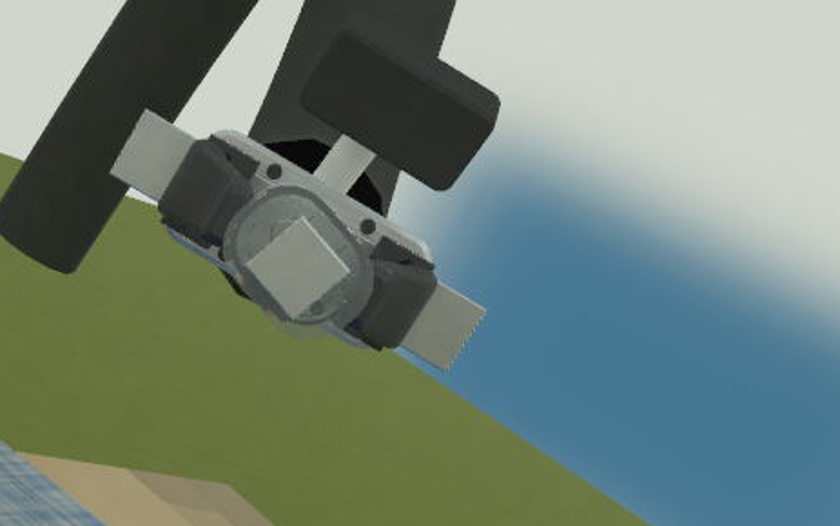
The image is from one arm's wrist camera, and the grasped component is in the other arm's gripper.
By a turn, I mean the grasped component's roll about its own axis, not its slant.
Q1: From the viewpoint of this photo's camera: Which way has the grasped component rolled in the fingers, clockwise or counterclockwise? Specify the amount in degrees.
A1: clockwise, 18°
